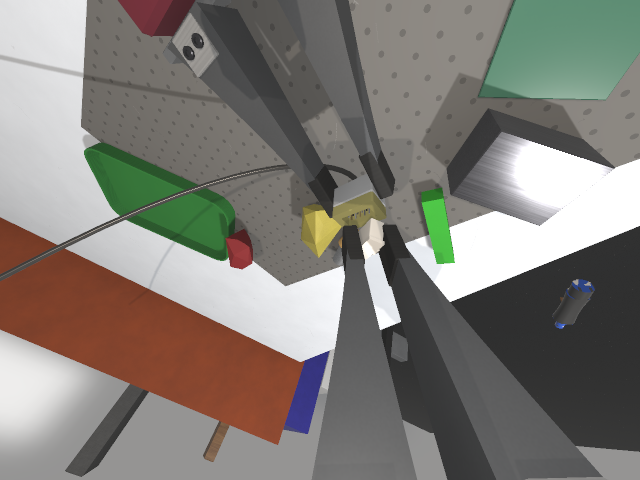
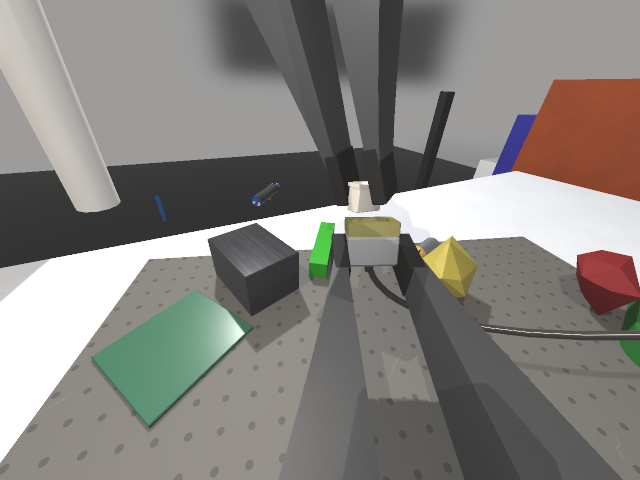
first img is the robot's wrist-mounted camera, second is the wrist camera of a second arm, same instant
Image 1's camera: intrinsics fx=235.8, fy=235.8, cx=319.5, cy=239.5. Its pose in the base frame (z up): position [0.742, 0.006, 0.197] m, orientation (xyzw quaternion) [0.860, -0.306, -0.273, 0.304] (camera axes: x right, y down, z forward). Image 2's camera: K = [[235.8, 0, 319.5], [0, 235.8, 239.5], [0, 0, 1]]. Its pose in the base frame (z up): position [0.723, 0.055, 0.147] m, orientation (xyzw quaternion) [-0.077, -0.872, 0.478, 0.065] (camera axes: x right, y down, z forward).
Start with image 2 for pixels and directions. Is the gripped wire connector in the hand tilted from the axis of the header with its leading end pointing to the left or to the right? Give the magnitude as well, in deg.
Left, 5°
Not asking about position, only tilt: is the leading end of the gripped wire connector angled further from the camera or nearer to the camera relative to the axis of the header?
Further
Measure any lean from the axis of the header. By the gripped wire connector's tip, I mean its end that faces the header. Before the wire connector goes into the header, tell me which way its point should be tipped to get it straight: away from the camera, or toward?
Toward
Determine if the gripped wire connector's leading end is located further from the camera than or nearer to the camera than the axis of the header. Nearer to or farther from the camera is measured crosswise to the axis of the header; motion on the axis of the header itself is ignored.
Further
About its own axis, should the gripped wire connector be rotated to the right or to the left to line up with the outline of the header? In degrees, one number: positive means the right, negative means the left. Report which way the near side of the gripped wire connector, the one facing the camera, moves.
-32
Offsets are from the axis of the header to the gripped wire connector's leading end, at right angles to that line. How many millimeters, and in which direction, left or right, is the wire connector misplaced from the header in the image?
4.5 mm, left
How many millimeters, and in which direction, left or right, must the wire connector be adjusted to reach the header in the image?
4.5 mm, right
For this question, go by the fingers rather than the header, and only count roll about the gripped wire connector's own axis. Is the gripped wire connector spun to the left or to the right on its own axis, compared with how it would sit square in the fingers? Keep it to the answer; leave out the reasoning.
Left
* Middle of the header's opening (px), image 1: (358, 217)
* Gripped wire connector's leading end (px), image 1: (369, 228)
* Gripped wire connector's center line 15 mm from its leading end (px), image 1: (367, 249)
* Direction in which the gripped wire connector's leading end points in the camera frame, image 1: [0.20, -0.81, 0.55]
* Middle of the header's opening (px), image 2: (371, 219)
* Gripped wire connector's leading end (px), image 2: (363, 210)
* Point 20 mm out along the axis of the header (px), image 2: (373, 181)
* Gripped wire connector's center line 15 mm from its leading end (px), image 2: (367, 183)
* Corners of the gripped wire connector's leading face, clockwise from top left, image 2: (346, 209), (369, 207), (380, 210), (356, 213)
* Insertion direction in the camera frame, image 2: [0.01, 0.96, 0.28]
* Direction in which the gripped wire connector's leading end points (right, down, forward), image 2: [-0.07, 0.93, 0.36]
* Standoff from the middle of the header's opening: 4.2 mm
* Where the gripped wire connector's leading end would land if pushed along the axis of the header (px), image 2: (363, 217)
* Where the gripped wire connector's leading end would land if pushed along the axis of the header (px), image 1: (369, 222)
